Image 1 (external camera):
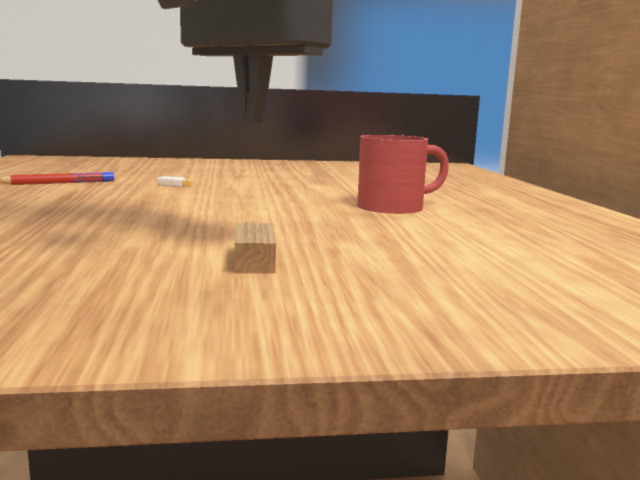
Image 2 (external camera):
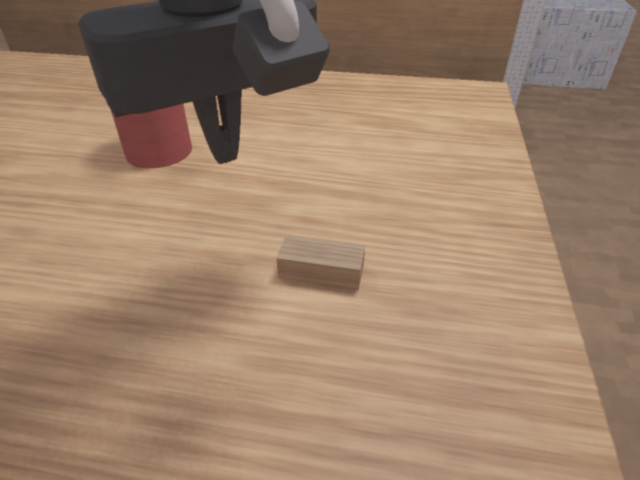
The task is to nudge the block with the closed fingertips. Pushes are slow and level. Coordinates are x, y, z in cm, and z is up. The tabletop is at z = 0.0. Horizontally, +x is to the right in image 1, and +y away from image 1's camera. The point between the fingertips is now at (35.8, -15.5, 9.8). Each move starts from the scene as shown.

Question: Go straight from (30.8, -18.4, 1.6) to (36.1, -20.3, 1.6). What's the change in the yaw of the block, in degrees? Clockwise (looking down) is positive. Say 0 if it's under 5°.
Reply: 26

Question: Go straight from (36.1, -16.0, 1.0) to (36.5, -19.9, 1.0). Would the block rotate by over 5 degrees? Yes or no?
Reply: No

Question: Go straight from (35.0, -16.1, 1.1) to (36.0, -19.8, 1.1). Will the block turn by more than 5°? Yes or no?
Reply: No

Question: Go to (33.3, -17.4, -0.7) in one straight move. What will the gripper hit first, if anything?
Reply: The table

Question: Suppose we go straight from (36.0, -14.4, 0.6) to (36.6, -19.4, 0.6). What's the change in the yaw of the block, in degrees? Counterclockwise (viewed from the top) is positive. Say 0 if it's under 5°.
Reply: 0

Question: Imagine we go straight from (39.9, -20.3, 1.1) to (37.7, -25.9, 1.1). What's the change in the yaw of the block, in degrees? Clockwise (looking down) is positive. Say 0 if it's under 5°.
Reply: 20

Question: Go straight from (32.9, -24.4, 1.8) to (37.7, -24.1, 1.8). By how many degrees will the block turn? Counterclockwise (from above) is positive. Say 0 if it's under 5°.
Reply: 40

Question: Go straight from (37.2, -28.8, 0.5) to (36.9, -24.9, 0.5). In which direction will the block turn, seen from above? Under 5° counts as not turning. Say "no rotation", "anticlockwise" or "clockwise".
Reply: no rotation

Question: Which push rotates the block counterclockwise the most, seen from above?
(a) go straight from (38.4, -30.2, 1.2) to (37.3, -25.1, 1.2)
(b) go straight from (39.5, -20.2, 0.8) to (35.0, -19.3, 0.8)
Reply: (b)

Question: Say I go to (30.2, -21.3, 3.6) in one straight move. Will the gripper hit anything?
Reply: No

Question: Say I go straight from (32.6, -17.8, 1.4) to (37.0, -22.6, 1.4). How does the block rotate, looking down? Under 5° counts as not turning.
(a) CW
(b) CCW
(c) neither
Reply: a

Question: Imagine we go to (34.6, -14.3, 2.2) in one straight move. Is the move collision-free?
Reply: Yes

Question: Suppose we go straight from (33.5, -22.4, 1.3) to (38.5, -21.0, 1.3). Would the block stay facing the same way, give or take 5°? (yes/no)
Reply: no

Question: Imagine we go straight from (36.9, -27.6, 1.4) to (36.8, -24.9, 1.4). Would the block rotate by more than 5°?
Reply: No.
